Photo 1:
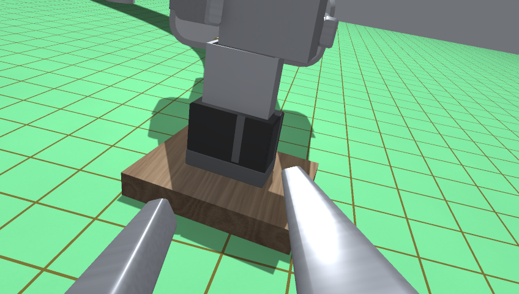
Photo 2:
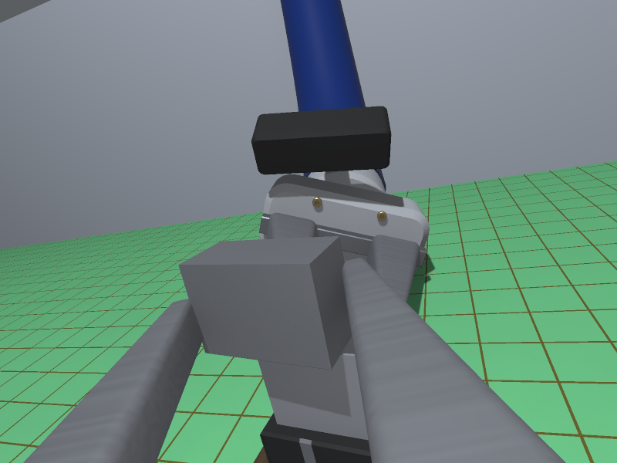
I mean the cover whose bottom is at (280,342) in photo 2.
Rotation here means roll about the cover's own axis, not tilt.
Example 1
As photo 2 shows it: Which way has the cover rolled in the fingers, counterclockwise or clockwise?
clockwise
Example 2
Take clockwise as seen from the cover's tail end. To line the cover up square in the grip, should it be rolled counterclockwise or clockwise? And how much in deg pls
24.1° counterclockwise
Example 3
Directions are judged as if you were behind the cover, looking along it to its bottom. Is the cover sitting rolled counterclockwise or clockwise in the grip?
clockwise
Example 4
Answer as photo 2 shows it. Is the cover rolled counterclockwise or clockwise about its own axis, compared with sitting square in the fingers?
clockwise
